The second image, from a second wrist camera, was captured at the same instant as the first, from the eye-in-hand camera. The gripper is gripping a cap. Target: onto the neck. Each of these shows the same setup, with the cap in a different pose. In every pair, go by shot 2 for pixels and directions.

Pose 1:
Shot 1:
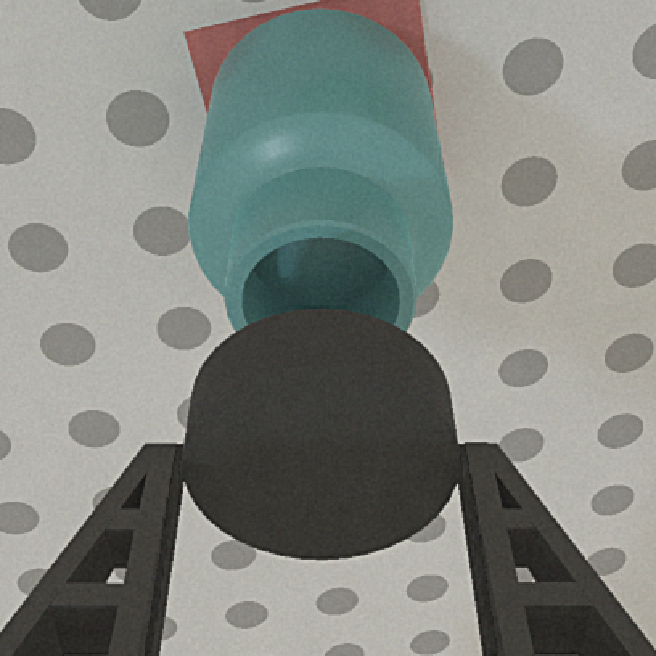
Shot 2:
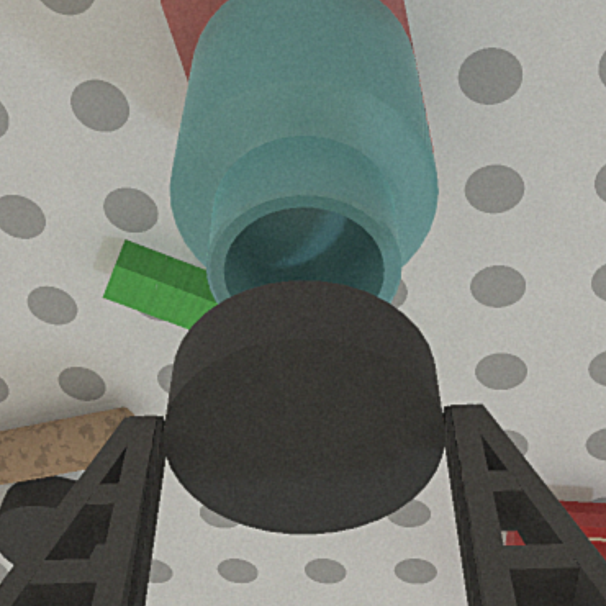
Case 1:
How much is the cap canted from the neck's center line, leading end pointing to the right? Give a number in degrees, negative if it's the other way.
0.0
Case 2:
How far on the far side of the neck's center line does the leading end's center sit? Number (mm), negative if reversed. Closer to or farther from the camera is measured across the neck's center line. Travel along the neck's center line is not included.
0.0
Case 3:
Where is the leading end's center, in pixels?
(304, 382)

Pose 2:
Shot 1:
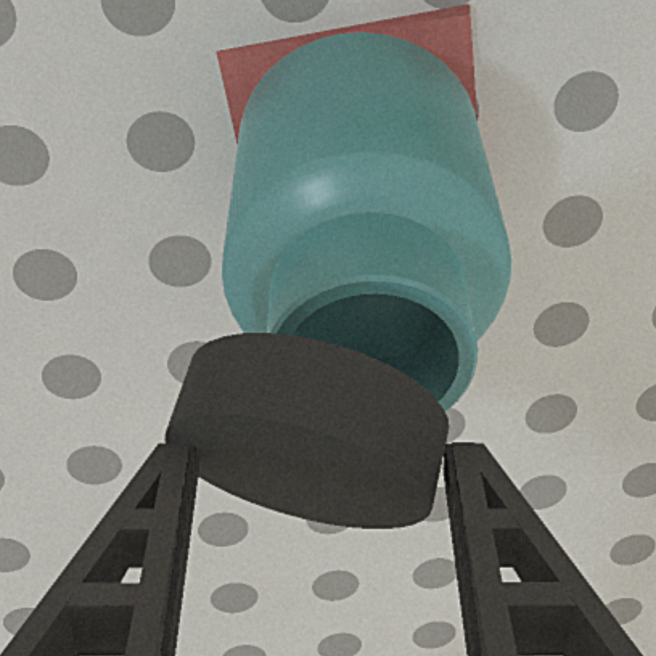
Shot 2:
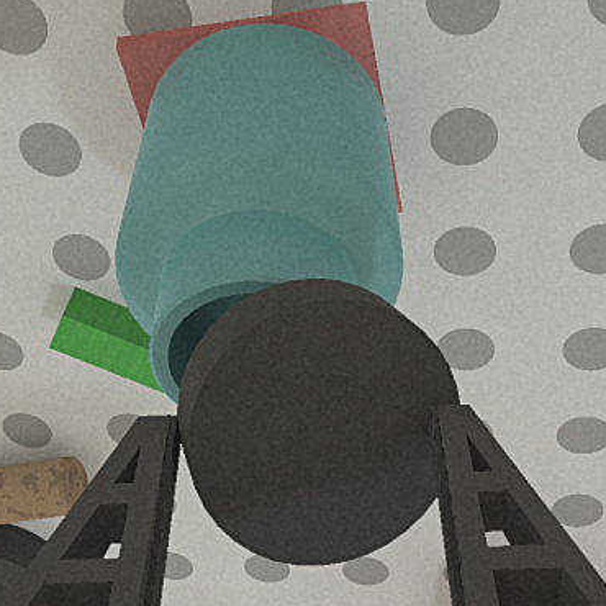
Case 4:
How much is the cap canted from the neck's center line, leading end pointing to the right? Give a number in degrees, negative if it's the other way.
-12.6
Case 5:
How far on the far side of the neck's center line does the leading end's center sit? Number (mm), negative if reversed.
0.3
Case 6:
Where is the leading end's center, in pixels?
(307, 405)

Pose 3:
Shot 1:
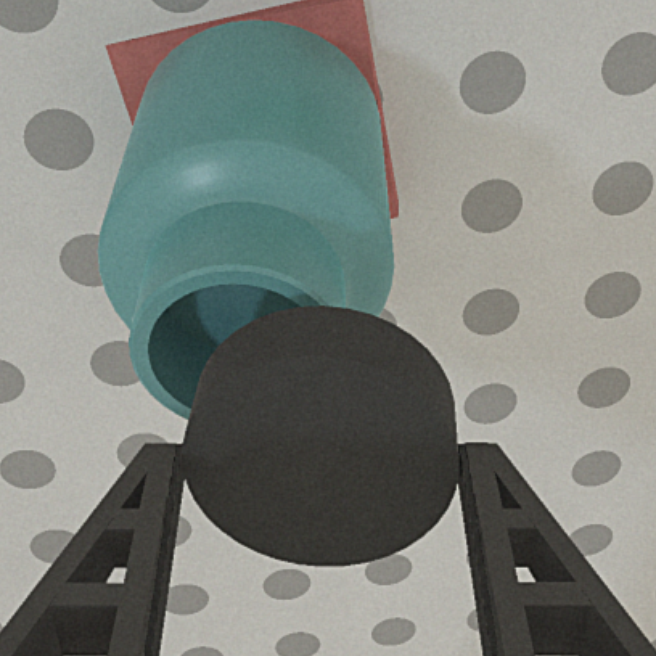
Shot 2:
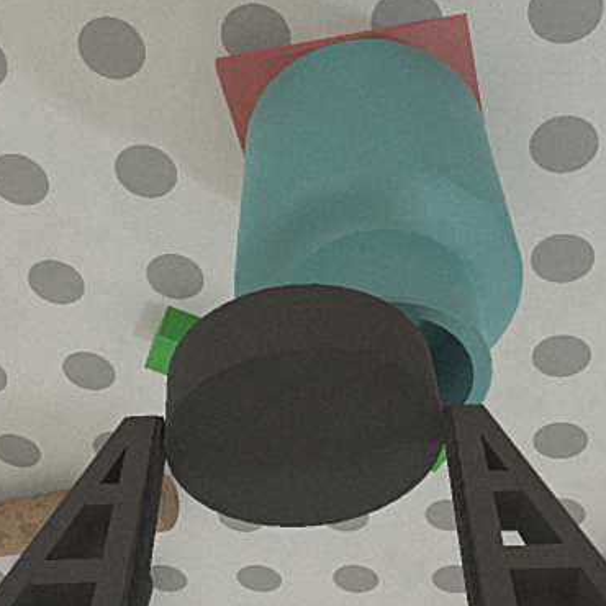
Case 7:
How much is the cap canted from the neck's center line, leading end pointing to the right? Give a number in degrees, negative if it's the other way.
-3.6
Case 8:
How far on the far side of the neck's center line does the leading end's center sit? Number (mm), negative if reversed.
-6.0
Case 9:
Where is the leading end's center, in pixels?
(300, 379)

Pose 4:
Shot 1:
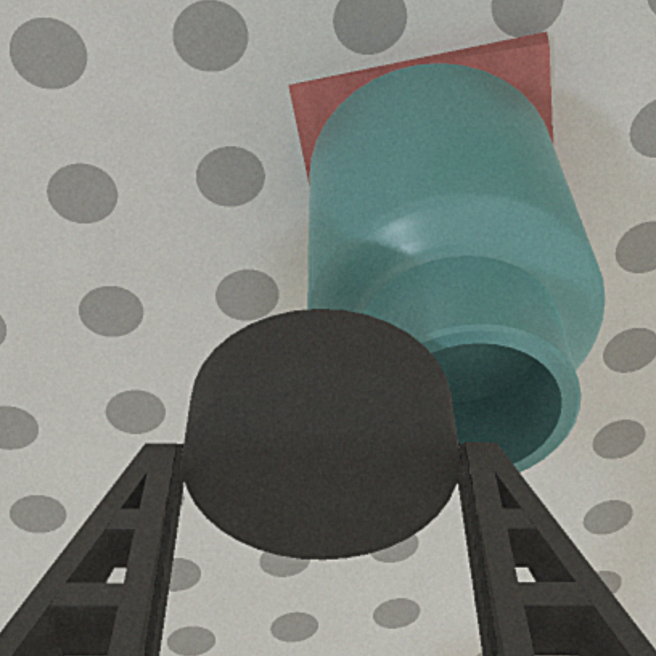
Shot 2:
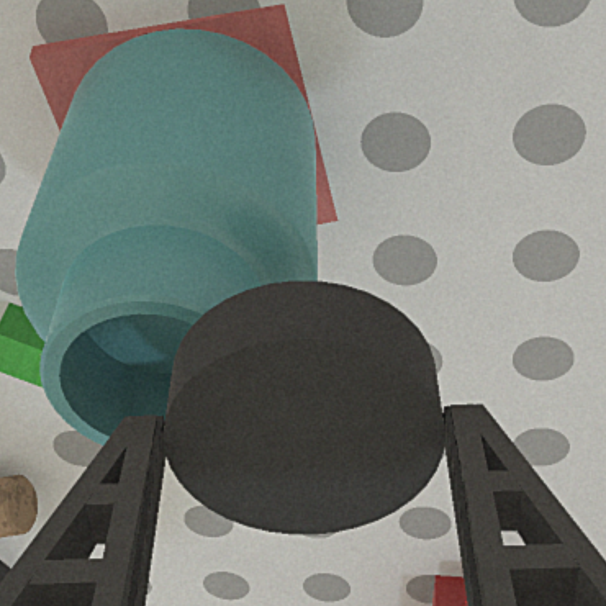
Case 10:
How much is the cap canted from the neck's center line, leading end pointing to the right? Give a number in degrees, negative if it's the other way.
0.0
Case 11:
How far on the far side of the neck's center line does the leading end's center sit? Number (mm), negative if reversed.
-2.5
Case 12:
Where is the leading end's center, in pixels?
(304, 382)
